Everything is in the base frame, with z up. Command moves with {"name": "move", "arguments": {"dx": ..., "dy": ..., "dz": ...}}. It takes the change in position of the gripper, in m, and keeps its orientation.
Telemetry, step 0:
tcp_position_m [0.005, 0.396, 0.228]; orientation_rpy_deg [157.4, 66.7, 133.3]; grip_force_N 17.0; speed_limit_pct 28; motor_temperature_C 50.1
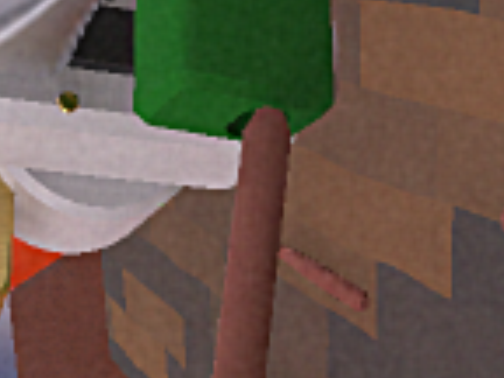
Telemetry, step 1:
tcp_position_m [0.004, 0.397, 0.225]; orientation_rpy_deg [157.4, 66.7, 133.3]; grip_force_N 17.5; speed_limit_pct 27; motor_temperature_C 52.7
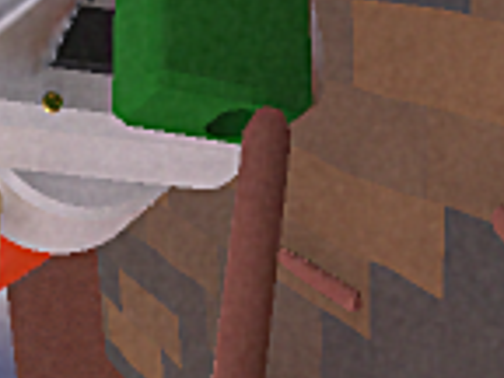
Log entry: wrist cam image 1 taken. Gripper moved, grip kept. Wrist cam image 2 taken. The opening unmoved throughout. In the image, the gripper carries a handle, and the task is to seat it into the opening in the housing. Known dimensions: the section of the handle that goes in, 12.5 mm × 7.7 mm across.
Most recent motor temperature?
52.7 C
